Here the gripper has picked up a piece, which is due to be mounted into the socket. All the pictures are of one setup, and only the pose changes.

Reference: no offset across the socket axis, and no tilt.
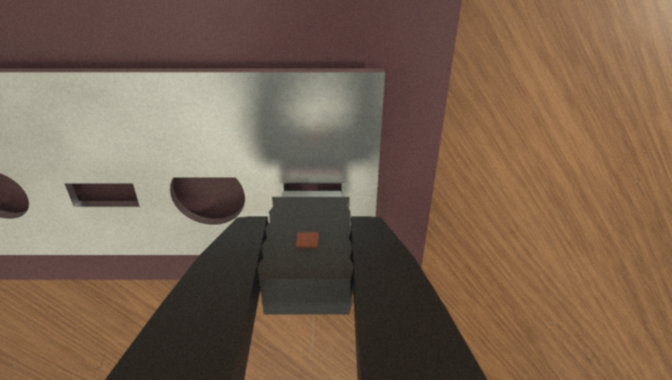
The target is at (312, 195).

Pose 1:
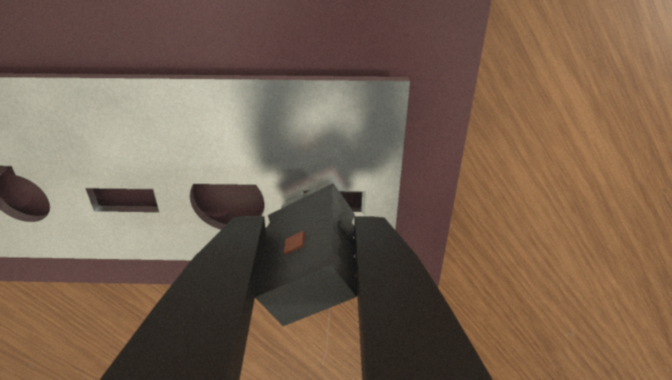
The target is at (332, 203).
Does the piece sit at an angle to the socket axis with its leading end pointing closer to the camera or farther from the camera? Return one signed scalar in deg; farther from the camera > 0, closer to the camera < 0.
0
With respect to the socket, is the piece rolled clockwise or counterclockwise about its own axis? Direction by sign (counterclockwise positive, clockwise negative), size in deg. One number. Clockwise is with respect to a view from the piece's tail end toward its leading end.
30
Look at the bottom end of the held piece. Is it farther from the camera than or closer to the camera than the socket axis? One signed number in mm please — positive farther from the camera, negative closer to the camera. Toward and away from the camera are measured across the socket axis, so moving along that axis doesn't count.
-0.7
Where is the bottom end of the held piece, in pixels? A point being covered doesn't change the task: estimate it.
(312, 200)
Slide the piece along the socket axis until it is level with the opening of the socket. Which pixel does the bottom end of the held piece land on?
(312, 199)
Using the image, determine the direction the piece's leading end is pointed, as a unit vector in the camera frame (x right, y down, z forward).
[0.00, -0.55, 0.83]
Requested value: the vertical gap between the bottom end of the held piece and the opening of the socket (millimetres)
0.4

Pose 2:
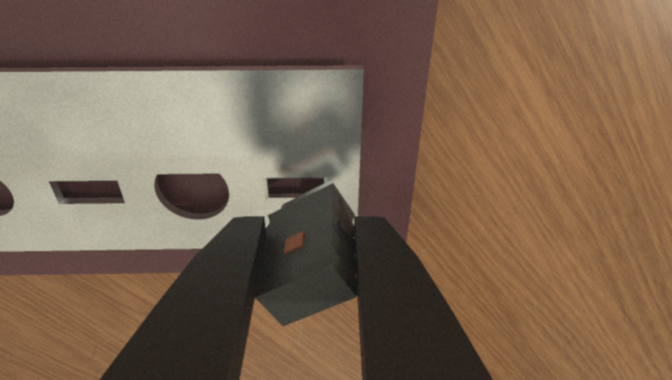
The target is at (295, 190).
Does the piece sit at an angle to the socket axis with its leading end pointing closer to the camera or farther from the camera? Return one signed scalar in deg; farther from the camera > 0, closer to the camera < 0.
2
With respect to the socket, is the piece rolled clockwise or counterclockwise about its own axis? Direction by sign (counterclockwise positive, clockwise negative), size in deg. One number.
30
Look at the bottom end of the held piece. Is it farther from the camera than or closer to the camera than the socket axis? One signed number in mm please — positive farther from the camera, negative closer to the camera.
-0.5
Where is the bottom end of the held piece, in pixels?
(312, 200)
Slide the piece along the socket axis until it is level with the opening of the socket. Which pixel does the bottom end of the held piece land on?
(312, 189)
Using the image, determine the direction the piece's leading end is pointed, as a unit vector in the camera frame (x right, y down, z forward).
[0.00, -0.55, 0.83]
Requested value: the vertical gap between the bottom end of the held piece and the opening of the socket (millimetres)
5.3

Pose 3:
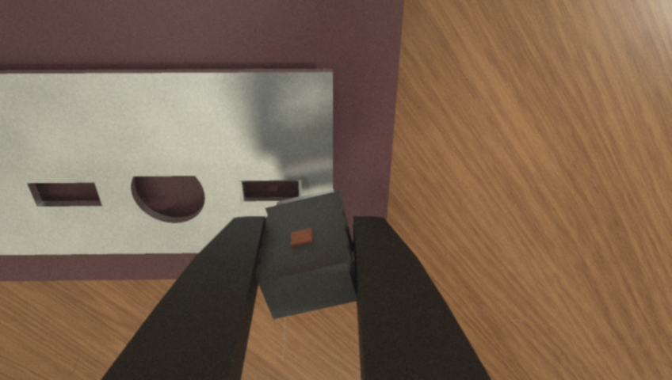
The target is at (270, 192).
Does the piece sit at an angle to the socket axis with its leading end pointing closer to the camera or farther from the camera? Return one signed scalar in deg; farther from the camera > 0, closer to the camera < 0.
4
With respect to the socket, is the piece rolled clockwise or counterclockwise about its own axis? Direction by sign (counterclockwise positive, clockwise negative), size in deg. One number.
13
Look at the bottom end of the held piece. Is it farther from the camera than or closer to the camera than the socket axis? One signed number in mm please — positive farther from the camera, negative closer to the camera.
-1.9
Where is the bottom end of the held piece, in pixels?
(308, 204)
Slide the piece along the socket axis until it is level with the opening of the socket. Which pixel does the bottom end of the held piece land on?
(308, 192)
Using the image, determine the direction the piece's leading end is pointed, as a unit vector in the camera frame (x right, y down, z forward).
[-0.05, -0.48, 0.87]
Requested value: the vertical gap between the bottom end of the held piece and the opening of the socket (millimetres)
6.6

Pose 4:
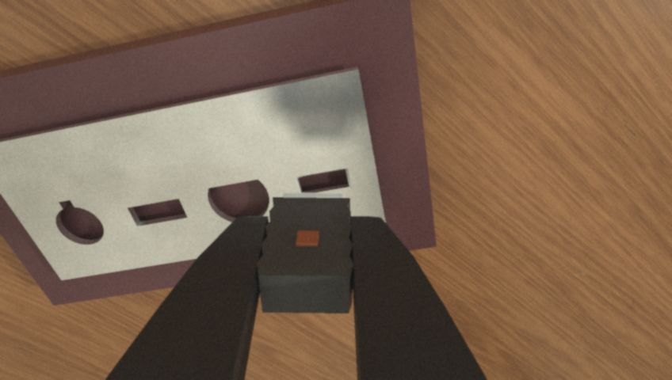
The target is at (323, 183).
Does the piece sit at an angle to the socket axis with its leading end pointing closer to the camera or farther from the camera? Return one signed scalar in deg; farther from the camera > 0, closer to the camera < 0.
0
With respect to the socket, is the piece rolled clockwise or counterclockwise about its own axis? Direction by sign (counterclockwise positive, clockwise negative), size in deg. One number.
-12
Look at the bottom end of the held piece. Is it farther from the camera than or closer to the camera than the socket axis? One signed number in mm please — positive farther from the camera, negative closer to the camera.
-7.8
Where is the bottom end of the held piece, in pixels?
(313, 202)
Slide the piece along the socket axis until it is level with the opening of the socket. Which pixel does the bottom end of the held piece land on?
(316, 162)
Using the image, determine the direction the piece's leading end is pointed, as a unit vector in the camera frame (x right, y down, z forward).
[0.01, -0.52, 0.85]
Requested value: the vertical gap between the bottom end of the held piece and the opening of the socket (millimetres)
24.1

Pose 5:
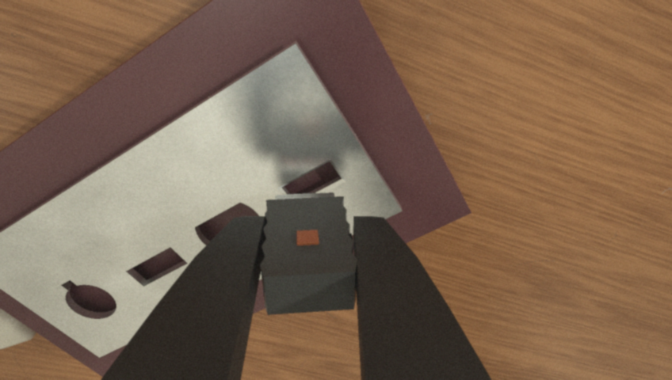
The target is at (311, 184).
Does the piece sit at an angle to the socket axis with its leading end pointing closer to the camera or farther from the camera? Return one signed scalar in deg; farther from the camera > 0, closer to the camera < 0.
2
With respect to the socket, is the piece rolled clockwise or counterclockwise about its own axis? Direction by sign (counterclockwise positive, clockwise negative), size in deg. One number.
-31
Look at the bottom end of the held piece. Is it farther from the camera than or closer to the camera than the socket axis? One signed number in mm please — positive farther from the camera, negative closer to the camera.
2.3
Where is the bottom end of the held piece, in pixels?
(305, 203)
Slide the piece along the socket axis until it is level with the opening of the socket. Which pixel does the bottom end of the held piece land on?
(305, 191)
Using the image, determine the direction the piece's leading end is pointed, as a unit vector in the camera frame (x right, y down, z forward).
[-0.09, -0.51, 0.86]
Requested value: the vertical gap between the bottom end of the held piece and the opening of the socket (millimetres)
6.3

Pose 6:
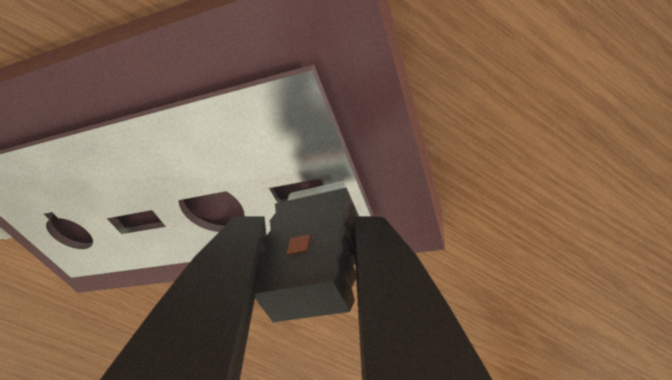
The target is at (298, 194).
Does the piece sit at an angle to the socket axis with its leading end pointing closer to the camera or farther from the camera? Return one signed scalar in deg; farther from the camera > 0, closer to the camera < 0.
3
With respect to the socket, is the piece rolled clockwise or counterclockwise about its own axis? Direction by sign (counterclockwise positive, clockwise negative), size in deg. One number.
1
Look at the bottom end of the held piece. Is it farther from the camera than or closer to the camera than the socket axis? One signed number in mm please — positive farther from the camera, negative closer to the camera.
-5.7
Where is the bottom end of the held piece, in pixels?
(320, 195)
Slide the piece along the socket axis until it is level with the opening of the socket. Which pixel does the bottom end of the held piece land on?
(323, 185)
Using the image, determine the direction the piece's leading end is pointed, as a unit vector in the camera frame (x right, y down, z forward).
[0.10, -0.64, 0.76]
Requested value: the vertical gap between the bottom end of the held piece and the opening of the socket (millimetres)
4.1

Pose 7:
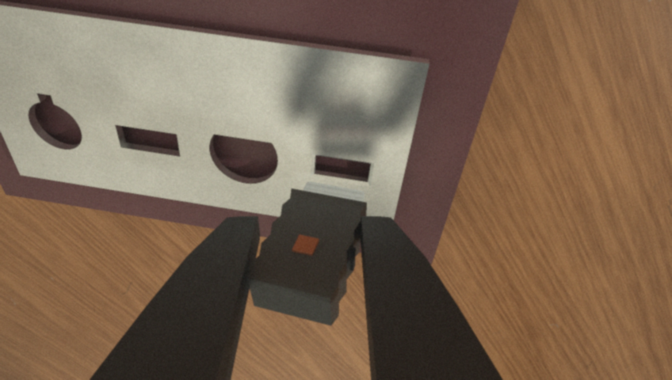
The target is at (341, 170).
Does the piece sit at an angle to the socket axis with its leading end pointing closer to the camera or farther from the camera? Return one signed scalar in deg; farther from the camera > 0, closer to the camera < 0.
-6
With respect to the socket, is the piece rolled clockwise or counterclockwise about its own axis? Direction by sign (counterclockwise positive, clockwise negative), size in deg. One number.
5
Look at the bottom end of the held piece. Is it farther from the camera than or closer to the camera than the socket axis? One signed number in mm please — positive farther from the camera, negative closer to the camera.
0.0
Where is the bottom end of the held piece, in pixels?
(336, 194)
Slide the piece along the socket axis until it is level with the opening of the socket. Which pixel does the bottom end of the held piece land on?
(341, 170)
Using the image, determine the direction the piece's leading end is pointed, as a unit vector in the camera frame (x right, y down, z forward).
[0.29, -0.65, 0.70]
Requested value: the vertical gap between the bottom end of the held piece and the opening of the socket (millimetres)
11.5
